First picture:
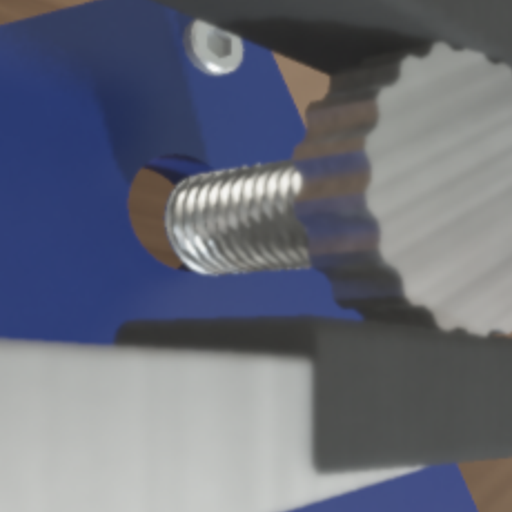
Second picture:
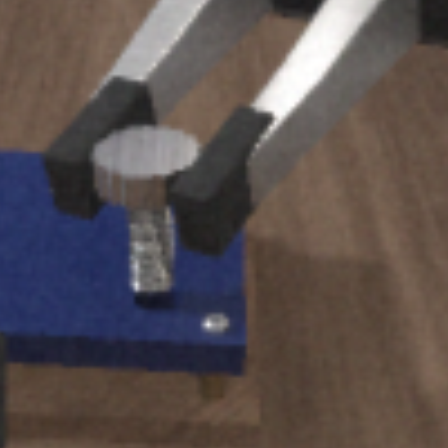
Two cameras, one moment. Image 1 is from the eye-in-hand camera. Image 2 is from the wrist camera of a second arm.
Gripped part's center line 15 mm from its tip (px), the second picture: [149, 213]
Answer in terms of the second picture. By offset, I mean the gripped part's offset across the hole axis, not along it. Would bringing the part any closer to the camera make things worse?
No
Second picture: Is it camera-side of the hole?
No.
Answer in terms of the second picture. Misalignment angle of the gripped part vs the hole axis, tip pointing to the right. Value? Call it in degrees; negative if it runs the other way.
4
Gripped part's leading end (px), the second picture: [152, 281]
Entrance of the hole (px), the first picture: [185, 213]
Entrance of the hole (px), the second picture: [158, 299]
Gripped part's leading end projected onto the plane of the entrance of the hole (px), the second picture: [152, 296]
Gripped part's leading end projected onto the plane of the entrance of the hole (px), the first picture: [184, 230]
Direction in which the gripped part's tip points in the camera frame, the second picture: [0.02, 0.82, 0.57]
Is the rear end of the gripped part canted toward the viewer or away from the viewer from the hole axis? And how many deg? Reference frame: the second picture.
3° toward
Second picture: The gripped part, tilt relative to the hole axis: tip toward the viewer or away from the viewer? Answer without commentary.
Away
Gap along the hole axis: 3 mm
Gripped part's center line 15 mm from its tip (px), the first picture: [341, 209]
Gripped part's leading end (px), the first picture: [207, 225]
